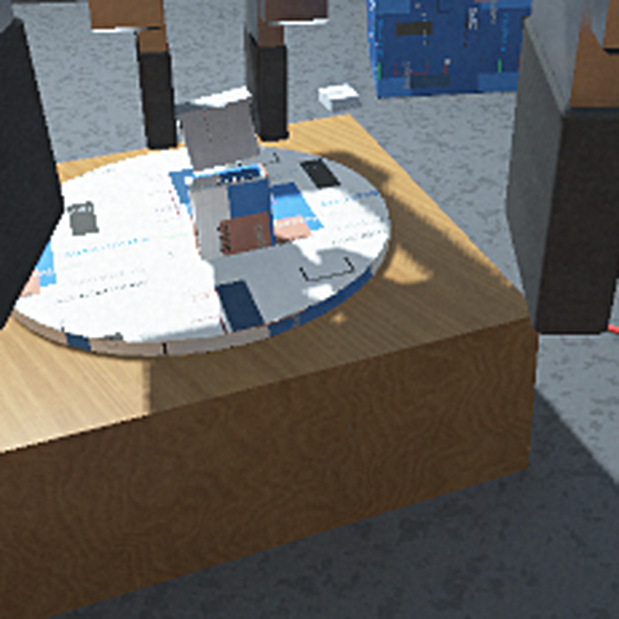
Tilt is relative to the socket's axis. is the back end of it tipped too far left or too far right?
left
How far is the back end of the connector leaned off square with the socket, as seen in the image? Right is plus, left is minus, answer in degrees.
-6°
